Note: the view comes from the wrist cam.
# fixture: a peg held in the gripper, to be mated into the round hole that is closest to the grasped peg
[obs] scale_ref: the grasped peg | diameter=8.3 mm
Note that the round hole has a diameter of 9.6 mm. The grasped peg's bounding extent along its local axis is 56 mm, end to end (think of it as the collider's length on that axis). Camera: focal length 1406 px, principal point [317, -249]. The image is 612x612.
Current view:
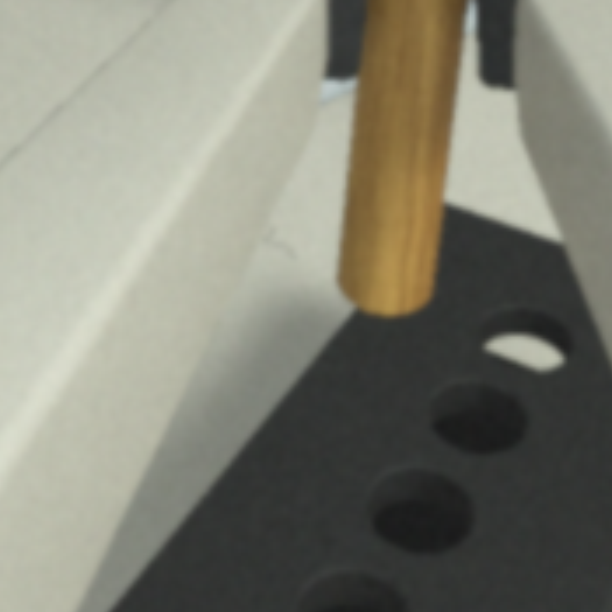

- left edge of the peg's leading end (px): [346, 285]
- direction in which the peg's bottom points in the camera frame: [-0.08, 0.95, 0.30]
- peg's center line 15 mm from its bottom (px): [400, 139]
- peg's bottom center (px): [383, 290]
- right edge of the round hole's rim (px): [473, 513]
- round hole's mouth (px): [420, 507]
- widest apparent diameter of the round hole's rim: 106 px
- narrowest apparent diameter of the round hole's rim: 84 px
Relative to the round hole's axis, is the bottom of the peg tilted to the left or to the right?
left
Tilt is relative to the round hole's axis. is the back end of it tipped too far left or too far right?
right
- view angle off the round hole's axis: 45°
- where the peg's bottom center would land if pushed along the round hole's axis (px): [370, 503]
